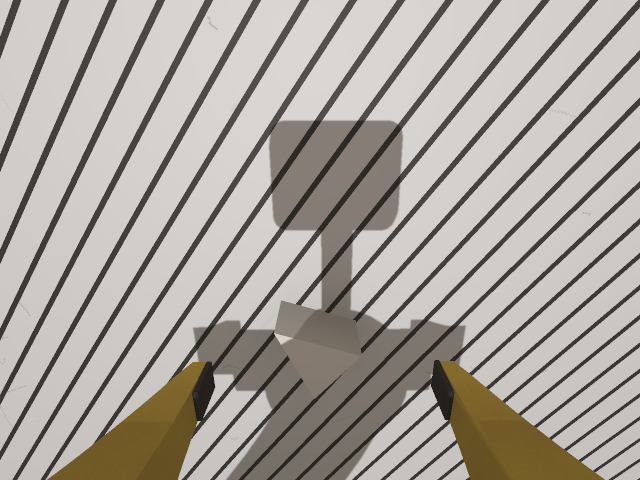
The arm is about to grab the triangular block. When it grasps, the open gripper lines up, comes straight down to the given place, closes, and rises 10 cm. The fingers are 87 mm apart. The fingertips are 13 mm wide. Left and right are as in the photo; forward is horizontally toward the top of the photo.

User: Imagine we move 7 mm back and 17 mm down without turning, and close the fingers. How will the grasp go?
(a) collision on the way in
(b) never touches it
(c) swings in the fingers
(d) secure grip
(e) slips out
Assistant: d

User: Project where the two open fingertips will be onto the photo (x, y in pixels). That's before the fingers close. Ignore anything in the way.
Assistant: (227, 358) and (418, 357)
